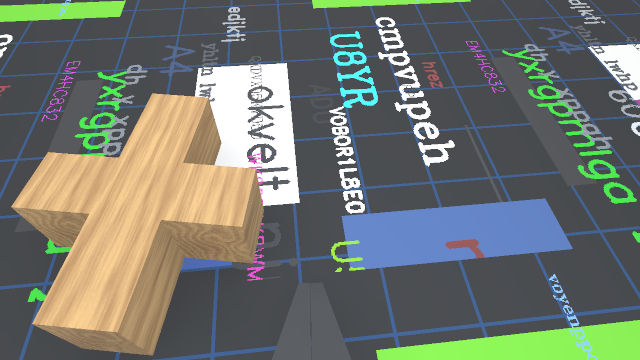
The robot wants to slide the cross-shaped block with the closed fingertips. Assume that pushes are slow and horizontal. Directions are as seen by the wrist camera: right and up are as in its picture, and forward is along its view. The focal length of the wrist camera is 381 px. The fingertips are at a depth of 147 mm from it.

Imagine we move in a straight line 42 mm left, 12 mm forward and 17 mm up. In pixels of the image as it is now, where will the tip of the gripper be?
(210, 247)

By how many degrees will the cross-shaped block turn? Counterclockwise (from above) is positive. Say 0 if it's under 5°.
6
